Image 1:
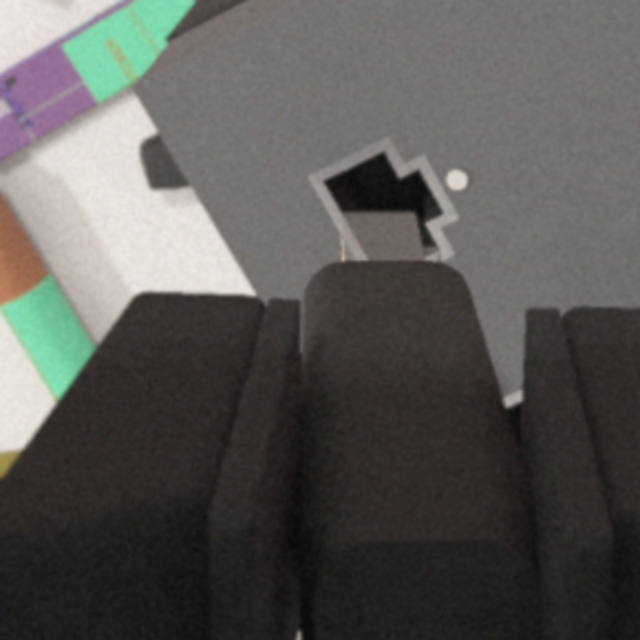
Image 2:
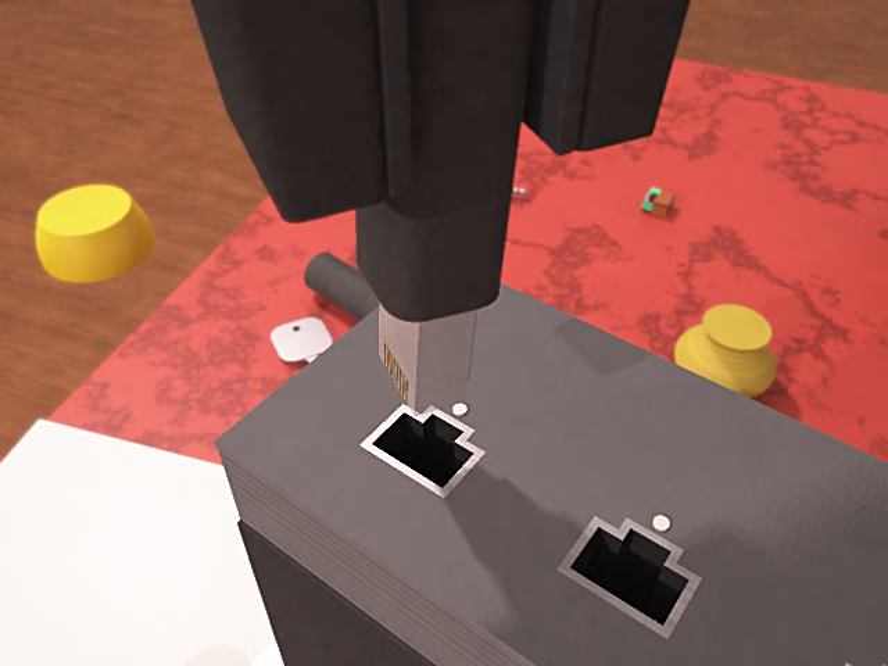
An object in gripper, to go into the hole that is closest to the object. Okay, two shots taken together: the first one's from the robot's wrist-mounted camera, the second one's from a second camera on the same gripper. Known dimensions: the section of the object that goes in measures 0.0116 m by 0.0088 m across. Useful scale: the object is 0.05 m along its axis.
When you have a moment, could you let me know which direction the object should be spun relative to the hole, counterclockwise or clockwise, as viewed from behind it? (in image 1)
Counterclockwise
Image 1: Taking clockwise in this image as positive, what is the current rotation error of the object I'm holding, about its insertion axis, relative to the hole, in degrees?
+29°
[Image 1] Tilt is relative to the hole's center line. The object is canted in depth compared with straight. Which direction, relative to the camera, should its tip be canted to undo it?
Toward the camera
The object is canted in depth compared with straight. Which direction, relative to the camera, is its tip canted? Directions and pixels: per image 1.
Away from the camera
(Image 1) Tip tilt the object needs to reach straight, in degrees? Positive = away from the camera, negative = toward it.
-3°
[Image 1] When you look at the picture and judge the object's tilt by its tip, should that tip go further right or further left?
The tip should go further right.
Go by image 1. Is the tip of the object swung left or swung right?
It's swung left.
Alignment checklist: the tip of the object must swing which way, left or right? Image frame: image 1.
right
